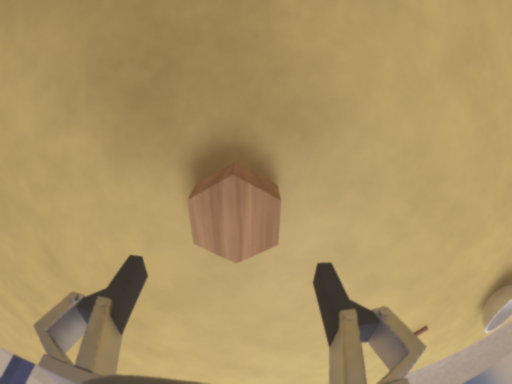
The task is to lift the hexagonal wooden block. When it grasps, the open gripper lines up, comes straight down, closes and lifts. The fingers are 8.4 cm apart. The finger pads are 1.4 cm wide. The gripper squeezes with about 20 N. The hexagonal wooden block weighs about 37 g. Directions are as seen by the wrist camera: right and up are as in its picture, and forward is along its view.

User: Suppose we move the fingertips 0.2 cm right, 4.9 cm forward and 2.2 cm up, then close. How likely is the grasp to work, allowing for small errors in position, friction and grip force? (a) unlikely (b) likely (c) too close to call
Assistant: b

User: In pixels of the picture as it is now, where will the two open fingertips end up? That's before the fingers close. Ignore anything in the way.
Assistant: (176, 214) and (302, 218)

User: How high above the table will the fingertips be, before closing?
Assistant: 1.3 cm

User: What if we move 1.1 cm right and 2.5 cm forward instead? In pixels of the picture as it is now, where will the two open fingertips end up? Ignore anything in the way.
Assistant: (179, 256) and (323, 259)
